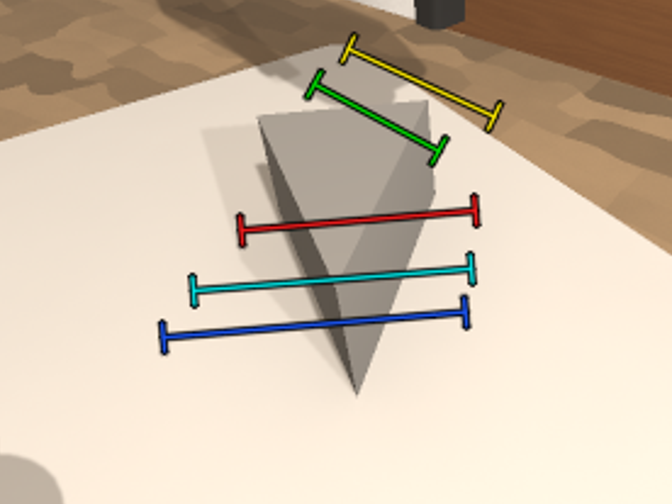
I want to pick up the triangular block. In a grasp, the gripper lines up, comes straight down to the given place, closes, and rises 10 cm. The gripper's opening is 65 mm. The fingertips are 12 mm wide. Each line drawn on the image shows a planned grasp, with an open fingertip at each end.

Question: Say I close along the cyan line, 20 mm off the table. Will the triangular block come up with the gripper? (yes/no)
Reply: yes
